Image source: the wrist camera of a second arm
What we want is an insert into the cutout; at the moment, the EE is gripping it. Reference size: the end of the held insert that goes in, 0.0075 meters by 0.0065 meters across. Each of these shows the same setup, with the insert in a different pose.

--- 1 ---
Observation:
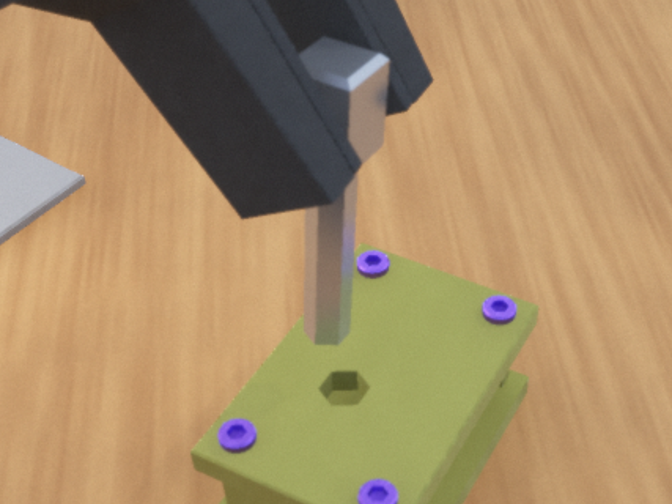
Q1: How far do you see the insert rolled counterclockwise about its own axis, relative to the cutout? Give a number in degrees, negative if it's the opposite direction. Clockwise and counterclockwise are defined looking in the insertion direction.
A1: 0
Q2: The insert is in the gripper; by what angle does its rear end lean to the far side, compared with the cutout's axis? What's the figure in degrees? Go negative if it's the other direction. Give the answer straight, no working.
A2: 5
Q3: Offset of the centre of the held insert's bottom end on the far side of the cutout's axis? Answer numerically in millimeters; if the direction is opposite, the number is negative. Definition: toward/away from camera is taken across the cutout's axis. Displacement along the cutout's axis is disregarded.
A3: 3
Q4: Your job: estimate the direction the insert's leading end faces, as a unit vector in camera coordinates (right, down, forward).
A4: [-0.07, 0.73, 0.68]

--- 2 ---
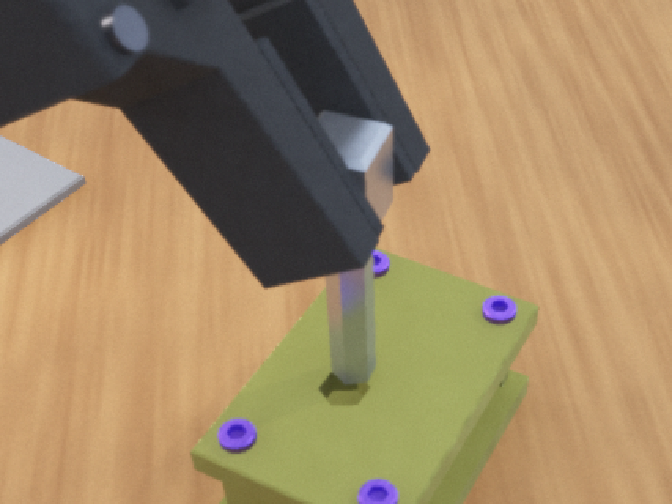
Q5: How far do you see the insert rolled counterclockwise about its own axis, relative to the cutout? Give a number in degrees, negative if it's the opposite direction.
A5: 8
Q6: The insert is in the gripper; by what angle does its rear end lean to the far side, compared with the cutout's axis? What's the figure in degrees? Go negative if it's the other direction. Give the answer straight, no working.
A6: 0
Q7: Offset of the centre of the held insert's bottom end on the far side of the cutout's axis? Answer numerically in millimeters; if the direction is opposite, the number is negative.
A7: 3
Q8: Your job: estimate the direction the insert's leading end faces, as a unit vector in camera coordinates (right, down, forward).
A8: [0.00, 0.67, 0.75]

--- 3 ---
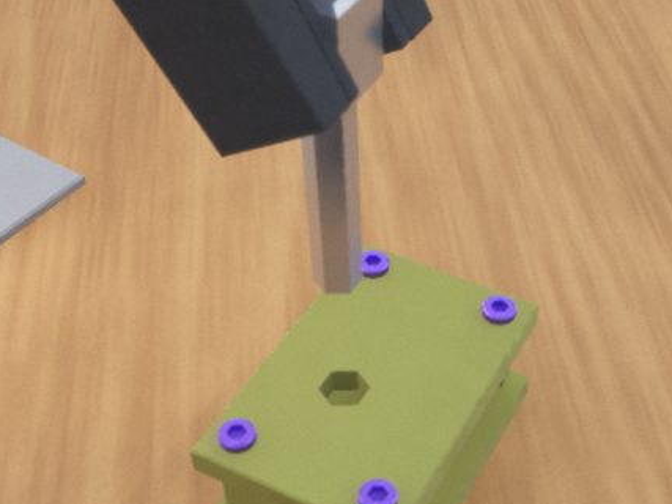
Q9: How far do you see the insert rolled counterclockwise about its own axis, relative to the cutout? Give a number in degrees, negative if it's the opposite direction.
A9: 0
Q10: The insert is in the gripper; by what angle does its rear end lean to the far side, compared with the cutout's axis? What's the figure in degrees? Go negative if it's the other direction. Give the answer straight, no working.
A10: 0
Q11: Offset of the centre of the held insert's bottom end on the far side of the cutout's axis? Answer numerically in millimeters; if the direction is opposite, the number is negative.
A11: 0
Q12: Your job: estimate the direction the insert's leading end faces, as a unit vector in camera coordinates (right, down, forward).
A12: [0.00, 0.67, 0.75]

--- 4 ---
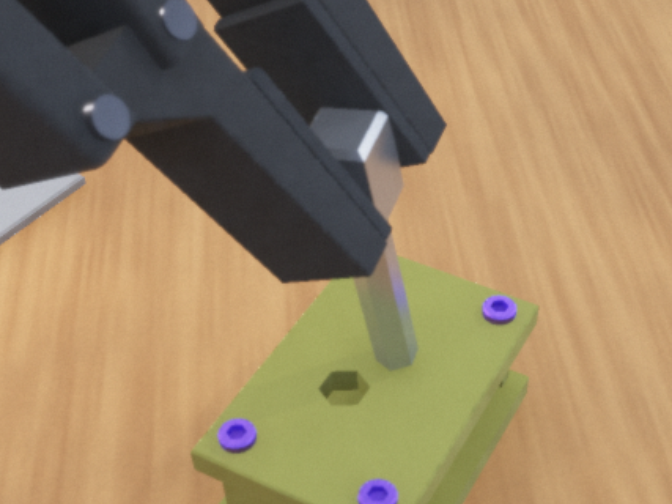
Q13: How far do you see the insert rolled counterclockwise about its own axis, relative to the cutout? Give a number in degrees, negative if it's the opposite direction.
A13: 9
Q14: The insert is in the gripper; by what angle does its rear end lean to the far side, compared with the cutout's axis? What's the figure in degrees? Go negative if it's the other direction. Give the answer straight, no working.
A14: -1
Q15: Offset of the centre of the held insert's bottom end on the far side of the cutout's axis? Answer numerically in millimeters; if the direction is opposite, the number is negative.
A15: 6
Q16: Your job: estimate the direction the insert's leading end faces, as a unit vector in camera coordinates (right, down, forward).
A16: [0.16, 0.64, 0.75]

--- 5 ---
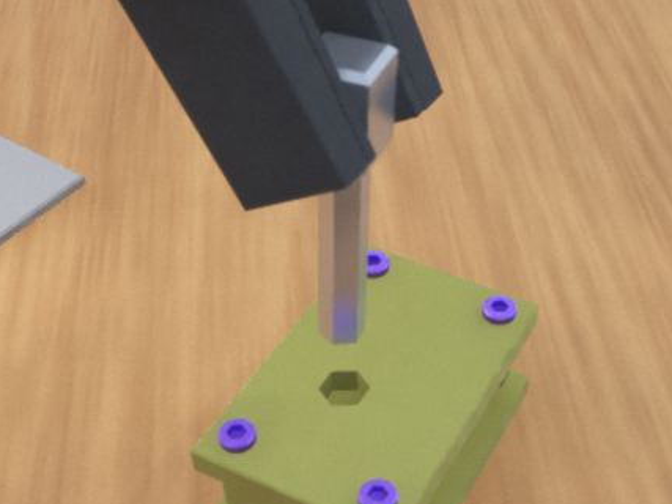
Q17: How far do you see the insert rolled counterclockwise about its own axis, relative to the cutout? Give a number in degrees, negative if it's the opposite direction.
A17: 8
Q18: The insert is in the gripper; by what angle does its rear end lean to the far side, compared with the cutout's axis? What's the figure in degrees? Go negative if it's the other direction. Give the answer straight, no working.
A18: 5
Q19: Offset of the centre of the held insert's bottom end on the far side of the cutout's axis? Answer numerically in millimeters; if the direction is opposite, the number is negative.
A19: 2
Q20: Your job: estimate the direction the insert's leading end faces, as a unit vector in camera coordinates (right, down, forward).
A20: [-0.05, 0.73, 0.68]
